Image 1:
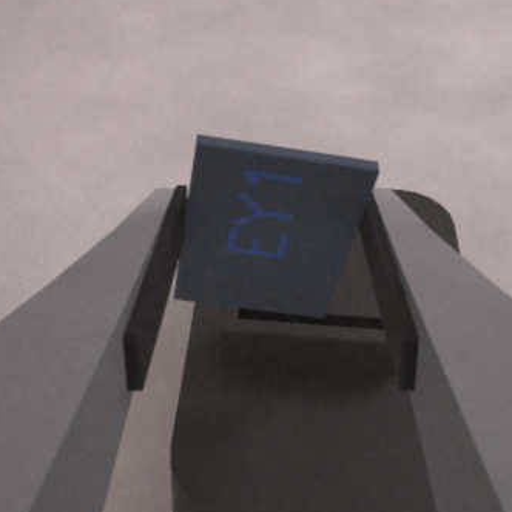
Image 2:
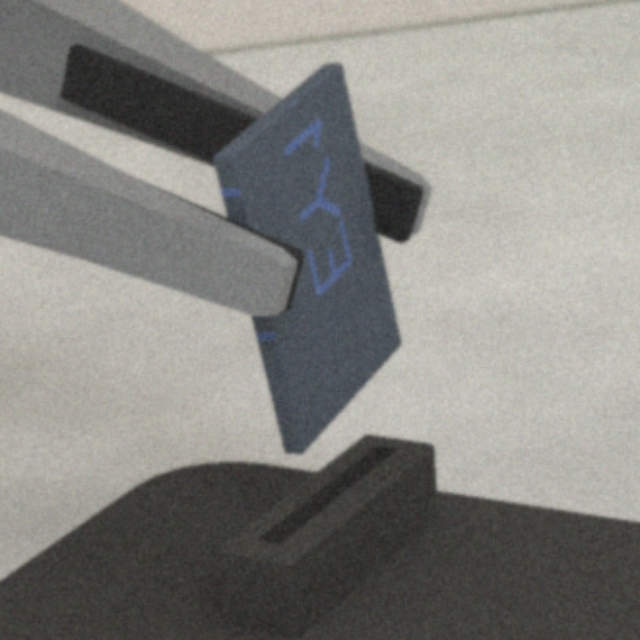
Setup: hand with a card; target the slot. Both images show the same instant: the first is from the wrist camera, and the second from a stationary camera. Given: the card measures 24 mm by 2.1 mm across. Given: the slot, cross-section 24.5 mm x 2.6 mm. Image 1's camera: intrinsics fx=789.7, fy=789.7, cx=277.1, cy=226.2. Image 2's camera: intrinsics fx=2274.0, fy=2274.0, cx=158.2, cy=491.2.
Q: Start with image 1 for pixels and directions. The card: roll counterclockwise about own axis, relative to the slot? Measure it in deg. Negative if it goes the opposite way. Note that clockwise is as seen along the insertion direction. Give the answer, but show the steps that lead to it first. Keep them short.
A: Across its lower end, its midline runs from (173, 294) to (324, 313)
Matched to the slot, that would run from (174, 292) to (324, 316)
So it's rolled about 2° counterclockwise
=> +2

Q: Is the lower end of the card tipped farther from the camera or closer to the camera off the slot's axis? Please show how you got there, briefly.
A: If it were straight, the card would be seen about 44° from end-on
It's seen about 39° from end-on
Its top leans 44 - 39 = 5° closer to the camera, so its lower end points farther from the camera
=> Farther

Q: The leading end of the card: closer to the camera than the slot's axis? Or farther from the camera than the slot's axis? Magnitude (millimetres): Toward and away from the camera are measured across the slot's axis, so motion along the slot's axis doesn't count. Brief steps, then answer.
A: Image 1: lower end at (249, 304), slot at (311, 318)
Image 2: lower end at (345, 398), slot at (329, 493)
Let g be the gap along the axis, d the offset away from image 1's camera, and s the offset to the right in image 1
s ≈ -10.2 mm
In image 1 it looks 0.8 mm out along the axis: 0.68 g + 0.73 d + 0.04 s = 0.8
In image 2 it looks 9.6 mm out along the axis: 0.91 g - 0.22 d - 0.34 s = 9.6
Solving: g = 5.8 mm, d = -3.8 mm
=> 3.8 mm closer
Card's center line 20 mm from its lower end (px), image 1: (272, 216)
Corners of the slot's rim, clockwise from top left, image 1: (238, 307), (385, 318), (386, 330), (237, 318)
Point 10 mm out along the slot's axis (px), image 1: (317, 275)
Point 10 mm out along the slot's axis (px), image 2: (322, 400)
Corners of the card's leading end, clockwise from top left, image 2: (384, 345), (402, 345), (303, 455), (285, 454)
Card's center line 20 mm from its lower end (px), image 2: (305, 220)
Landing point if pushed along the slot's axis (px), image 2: (349, 450)
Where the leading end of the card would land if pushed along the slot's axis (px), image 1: (248, 329)
